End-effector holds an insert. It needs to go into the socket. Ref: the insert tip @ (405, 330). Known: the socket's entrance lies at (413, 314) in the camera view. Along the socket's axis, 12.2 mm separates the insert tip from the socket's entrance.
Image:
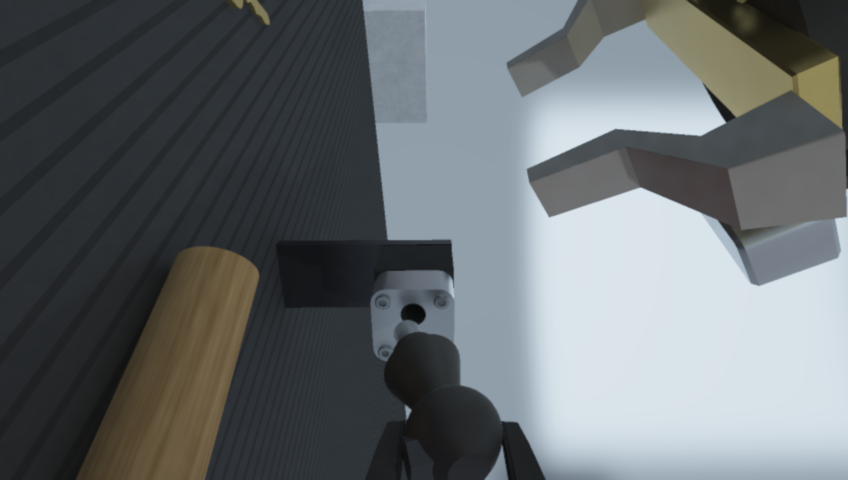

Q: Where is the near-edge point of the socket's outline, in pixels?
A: (414, 303)
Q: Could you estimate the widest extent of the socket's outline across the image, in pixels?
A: 26
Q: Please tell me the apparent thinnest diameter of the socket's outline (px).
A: 22
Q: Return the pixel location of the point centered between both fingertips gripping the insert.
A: (452, 426)
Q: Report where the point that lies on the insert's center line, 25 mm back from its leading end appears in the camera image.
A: (422, 367)
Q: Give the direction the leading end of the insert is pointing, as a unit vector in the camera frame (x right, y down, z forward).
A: [-0.29, -0.34, 0.90]
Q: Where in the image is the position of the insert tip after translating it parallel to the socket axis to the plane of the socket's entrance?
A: (407, 314)
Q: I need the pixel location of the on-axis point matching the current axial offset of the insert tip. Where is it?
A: (411, 330)
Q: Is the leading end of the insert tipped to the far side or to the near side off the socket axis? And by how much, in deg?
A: 2° to the far side
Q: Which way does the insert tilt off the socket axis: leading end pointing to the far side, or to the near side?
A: far side
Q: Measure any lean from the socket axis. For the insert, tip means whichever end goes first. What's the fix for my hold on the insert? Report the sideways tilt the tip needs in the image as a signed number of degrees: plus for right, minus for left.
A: 17°
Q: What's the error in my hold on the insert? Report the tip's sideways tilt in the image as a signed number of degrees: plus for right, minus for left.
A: -17°
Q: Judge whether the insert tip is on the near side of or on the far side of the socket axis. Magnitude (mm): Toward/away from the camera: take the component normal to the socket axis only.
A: 0.4 mm to the far side
